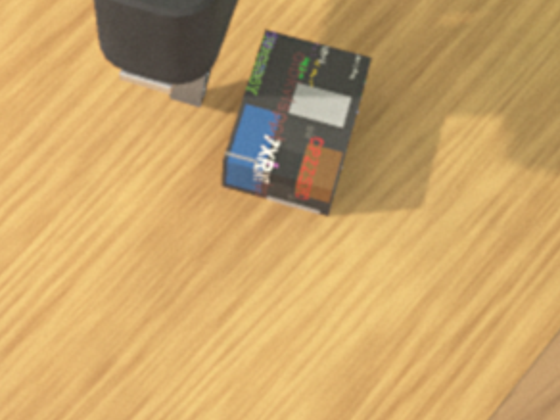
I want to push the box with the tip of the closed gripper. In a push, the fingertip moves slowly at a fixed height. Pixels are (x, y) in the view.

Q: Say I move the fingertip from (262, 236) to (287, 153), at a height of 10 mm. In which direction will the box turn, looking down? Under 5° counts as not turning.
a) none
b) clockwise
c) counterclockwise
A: a
